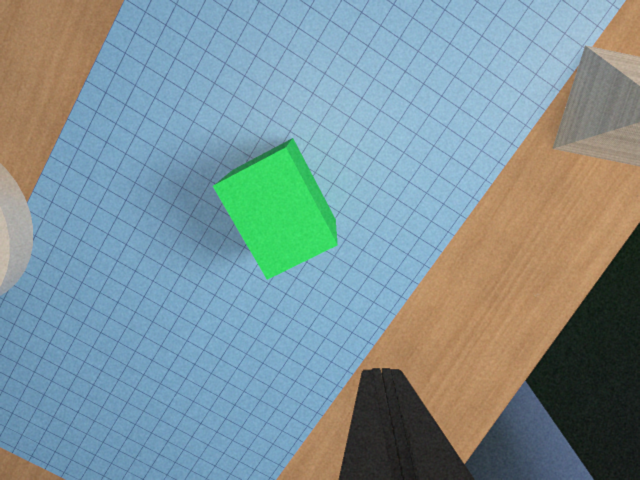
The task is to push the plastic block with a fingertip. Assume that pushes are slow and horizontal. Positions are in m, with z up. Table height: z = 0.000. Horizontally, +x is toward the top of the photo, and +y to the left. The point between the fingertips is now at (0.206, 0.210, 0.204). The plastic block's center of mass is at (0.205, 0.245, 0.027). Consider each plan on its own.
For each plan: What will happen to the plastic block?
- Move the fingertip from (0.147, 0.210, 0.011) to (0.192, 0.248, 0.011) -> It slides, and turns clockwise by about 25° (seen from above).
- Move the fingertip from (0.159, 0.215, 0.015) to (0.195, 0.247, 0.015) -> It slides, and turns clockwise by about 25° (seen from above).
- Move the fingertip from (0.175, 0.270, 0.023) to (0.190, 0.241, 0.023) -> It slides, and turns counterclockwise by about 35° (seen from above).
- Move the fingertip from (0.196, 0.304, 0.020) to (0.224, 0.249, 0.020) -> It slides, and turns clockwise by about 50° (seen from above).
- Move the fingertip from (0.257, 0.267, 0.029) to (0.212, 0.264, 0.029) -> It slides, and turns counterclockwise by about 15° (seen from above).
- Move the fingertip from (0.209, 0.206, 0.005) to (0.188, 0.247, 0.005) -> It slides, and turns clockwise by about 55° (seen from above).
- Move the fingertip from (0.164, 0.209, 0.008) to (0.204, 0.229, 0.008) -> It slides, and turns counterclockwise by about 15° (seen from above).
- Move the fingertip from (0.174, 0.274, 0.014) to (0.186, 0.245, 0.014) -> It slides, and turns counterclockwise by about 30° (seen from above).
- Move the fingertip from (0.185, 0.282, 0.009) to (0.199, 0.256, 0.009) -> It slides along with almost no turn.
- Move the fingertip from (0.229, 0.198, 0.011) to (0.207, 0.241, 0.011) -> It slides along with almost no turn.
